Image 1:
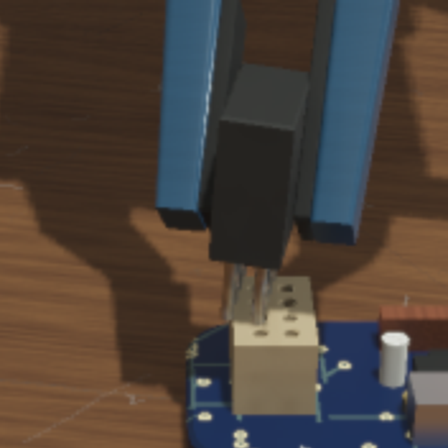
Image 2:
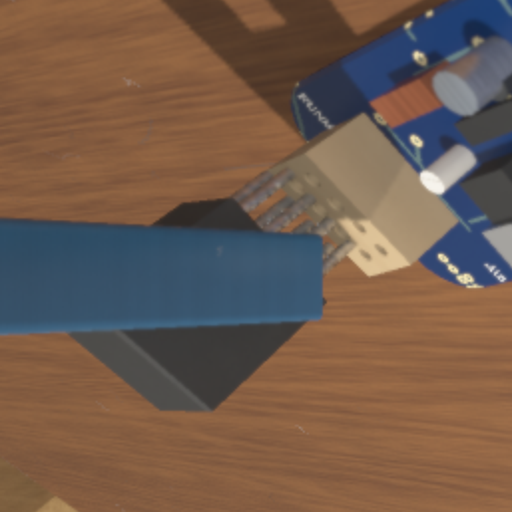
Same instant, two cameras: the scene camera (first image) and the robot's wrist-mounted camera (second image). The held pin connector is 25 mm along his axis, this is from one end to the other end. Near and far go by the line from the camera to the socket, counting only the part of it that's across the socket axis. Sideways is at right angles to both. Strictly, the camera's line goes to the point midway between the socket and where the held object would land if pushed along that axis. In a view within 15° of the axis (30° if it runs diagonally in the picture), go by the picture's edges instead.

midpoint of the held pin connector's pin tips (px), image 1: (248, 297)
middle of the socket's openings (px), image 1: (273, 309)
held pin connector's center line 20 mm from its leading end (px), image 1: (263, 134)
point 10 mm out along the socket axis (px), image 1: (276, 229)
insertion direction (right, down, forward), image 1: [-0.03, 0.79, 0.61]
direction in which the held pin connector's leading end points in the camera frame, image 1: [-0.09, 0.78, 0.62]
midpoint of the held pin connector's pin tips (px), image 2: (310, 210)
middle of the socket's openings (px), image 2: (339, 219)
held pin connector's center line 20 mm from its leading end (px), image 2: (165, 329)
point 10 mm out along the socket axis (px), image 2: (270, 273)
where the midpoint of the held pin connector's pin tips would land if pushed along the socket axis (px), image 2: (312, 209)
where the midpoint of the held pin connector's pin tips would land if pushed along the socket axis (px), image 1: (248, 300)
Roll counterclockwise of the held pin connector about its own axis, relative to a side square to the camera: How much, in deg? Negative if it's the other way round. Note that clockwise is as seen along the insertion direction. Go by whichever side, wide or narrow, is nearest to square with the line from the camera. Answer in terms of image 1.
-6
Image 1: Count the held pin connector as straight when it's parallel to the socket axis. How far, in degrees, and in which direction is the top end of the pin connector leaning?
3° to the right
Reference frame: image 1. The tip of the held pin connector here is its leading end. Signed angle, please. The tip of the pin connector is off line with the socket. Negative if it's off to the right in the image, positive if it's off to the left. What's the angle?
3°
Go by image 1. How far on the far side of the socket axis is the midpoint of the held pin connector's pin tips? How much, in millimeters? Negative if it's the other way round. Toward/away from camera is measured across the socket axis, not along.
2
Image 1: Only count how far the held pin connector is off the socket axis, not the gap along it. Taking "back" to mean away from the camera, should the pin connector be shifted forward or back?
forward
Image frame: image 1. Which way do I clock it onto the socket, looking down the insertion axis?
Counterclockwise
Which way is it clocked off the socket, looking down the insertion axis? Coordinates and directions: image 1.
Clockwise
